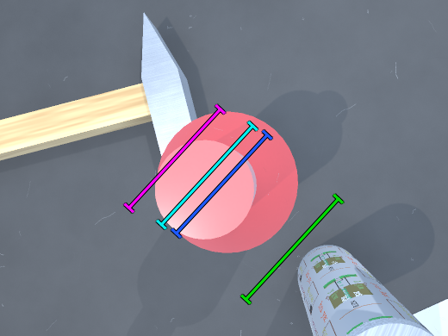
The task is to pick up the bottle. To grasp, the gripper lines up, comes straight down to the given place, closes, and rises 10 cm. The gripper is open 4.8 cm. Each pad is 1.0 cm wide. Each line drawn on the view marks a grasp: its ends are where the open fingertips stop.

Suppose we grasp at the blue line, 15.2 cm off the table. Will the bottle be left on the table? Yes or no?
No
